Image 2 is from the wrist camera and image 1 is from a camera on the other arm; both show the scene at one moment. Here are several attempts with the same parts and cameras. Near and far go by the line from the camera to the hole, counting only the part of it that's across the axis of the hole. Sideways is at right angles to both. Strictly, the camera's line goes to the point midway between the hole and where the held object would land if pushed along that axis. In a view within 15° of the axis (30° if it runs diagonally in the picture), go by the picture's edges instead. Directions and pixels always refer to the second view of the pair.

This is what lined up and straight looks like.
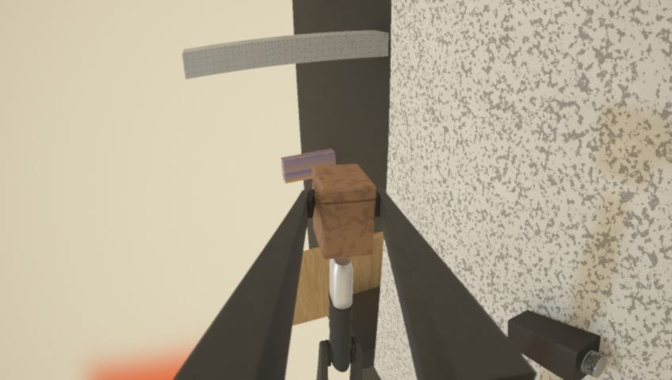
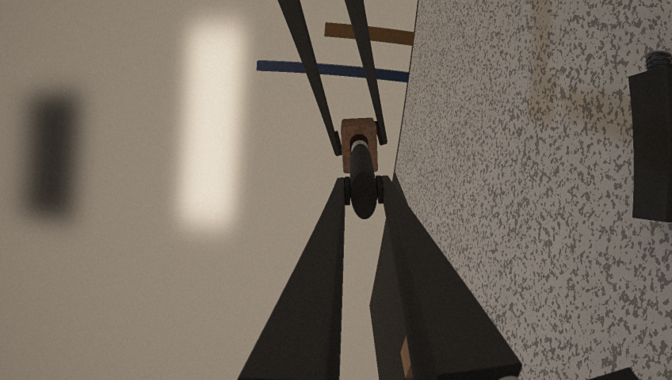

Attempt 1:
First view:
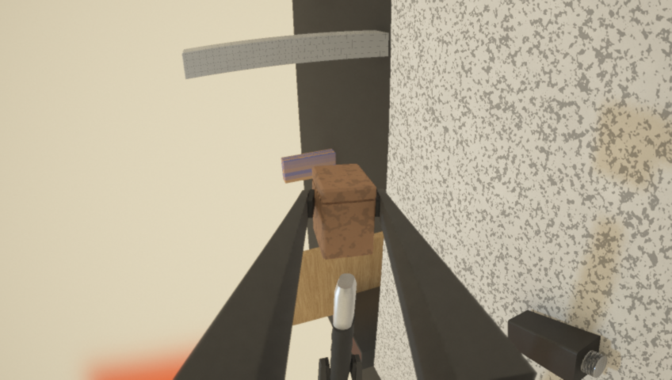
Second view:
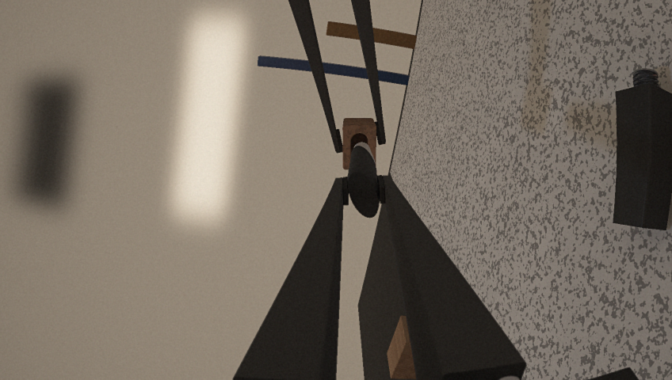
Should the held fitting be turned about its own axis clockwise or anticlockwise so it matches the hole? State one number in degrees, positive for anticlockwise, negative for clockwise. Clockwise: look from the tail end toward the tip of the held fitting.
-21.9
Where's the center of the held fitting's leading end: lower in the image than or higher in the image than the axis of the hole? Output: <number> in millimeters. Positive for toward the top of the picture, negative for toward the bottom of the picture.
1.1
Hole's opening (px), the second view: (359, 147)
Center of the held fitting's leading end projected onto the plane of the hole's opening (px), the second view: (363, 146)
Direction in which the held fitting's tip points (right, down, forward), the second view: [0.08, -0.32, 0.94]

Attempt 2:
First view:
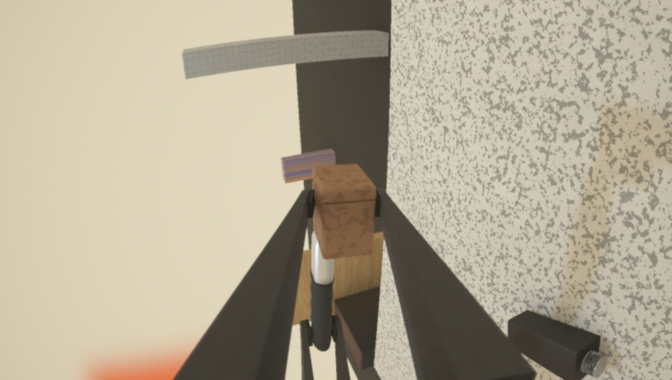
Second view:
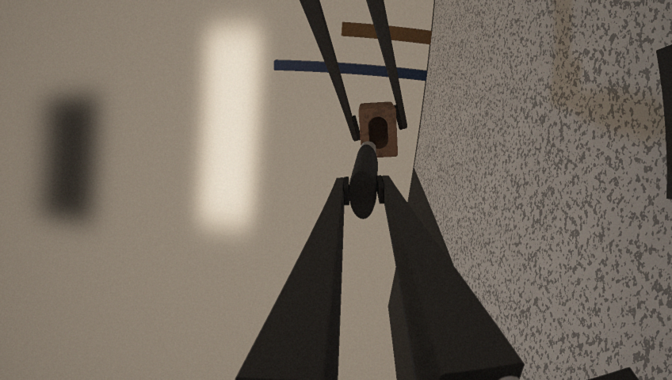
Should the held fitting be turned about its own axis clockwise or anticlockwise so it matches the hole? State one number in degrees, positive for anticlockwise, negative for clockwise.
1.2
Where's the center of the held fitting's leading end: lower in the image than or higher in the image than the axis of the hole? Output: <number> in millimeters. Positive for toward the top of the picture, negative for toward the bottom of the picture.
-13.0
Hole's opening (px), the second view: (378, 133)
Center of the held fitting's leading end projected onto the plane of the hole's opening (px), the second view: (368, 153)
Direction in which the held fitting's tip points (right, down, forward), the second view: [0.12, -0.33, 0.94]

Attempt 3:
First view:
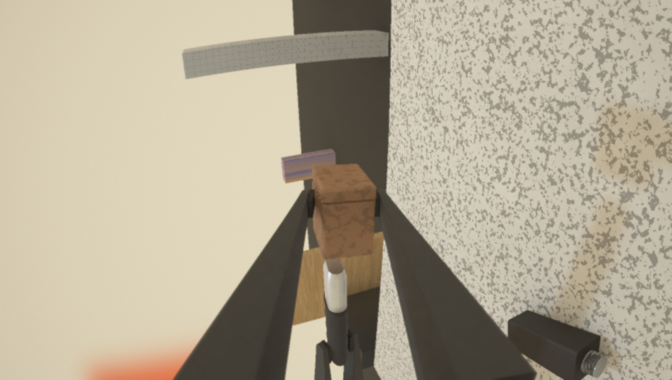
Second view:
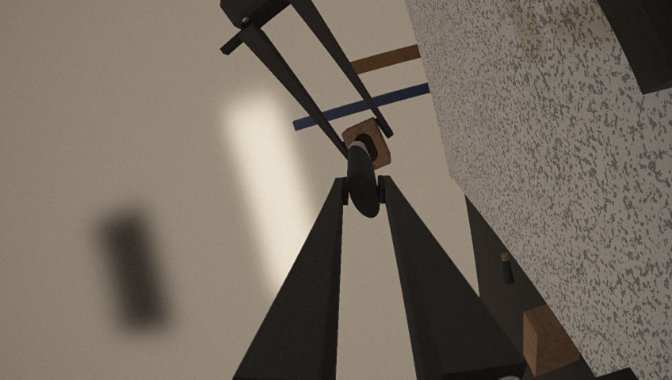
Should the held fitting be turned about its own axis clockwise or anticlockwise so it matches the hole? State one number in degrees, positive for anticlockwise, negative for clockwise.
0.7
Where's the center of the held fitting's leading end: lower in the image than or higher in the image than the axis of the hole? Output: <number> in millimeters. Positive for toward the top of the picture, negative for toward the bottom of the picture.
-1.3
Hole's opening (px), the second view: (366, 148)
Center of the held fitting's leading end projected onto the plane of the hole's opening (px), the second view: (361, 150)
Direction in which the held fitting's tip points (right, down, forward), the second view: [0.04, -0.34, 0.94]

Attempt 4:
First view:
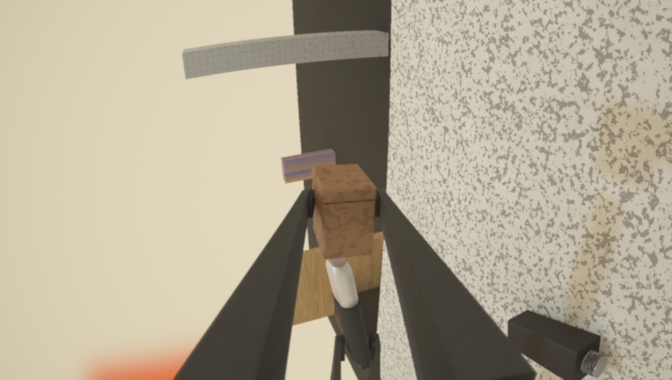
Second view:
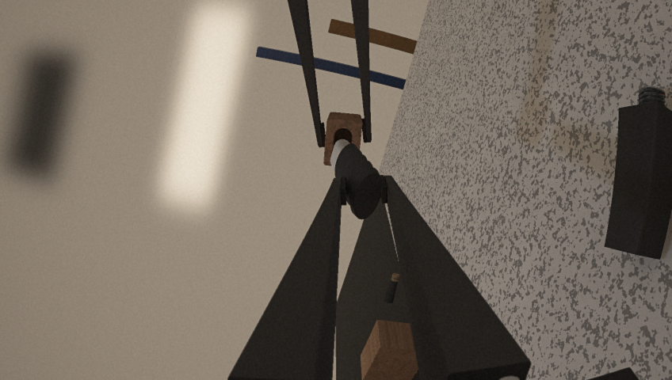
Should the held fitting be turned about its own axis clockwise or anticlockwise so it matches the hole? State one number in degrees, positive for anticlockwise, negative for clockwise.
11.6
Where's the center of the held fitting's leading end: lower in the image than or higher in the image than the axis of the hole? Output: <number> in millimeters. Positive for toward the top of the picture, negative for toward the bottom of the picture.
-2.4
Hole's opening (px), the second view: (342, 143)
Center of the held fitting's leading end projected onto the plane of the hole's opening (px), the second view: (339, 147)
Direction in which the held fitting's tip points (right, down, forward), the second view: [-0.16, -0.35, 0.92]

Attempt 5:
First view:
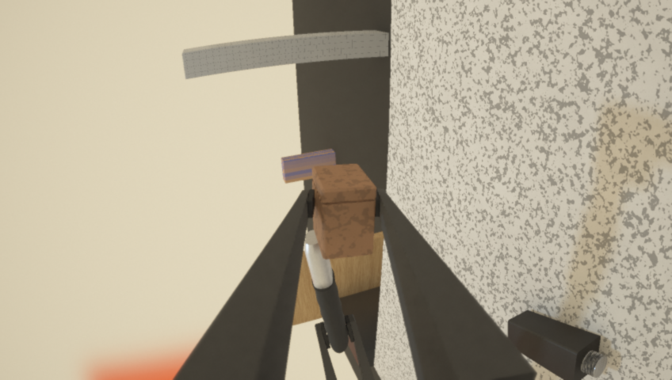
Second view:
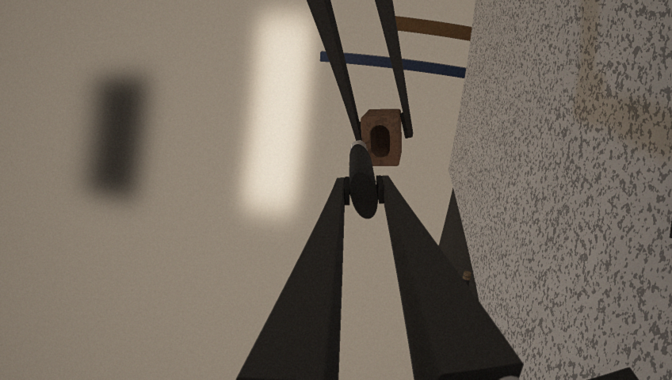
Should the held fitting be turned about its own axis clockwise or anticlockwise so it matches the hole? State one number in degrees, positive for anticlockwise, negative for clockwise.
-9.6
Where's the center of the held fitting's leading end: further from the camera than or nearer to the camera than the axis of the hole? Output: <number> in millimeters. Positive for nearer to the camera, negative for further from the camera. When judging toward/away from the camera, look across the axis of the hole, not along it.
-12.4
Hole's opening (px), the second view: (380, 141)
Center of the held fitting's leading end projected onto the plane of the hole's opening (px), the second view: (360, 153)
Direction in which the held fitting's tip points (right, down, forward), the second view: [0.04, -0.34, 0.94]
